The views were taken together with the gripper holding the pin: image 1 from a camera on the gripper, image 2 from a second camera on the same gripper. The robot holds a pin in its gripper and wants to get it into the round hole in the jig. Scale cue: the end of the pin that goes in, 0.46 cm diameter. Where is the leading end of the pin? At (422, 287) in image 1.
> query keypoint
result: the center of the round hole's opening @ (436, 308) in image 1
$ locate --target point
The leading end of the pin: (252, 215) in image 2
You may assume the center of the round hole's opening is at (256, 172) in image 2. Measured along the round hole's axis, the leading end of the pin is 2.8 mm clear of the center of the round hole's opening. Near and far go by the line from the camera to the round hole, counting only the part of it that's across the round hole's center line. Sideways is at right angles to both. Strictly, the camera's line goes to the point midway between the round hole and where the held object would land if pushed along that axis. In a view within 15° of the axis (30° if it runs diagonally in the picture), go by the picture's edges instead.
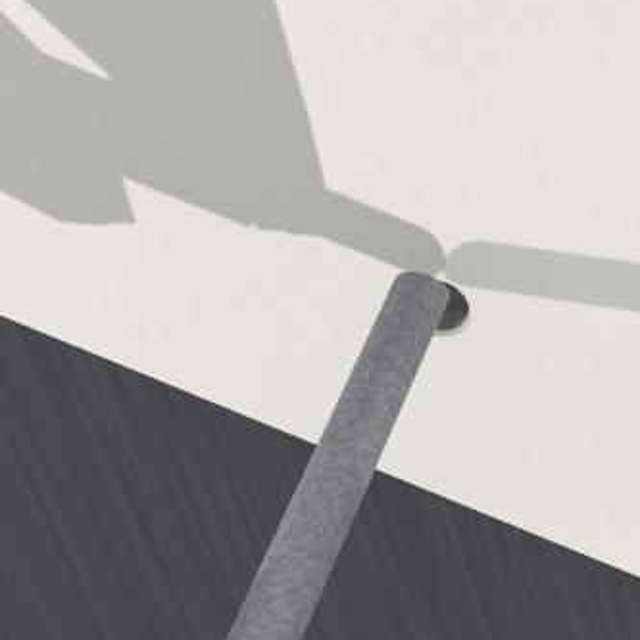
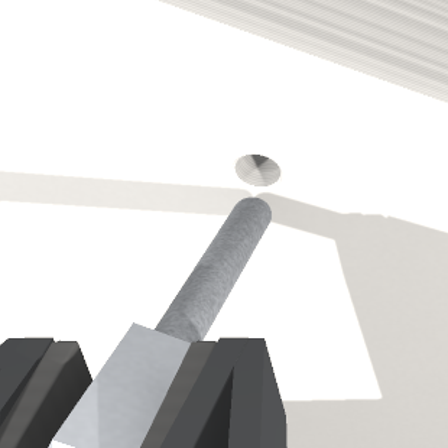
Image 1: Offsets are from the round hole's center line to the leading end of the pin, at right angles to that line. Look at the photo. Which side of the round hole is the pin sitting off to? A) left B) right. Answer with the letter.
A

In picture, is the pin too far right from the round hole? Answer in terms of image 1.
No

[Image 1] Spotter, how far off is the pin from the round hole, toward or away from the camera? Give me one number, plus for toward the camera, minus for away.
+3.7 mm

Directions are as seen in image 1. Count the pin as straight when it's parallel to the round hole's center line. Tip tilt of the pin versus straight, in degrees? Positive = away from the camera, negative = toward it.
-19.8°

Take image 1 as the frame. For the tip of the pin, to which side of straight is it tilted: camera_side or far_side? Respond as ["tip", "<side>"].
["tip", "camera_side"]

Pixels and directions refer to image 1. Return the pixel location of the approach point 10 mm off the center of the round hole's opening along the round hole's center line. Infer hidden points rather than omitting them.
(391, 381)

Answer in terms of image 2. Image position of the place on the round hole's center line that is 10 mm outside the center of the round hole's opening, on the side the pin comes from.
(230, 235)

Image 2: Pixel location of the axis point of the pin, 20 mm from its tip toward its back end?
(200, 300)

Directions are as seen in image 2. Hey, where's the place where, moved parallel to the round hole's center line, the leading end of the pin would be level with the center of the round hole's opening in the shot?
(259, 197)

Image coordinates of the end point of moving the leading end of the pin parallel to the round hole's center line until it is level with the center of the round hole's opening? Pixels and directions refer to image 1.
(434, 268)
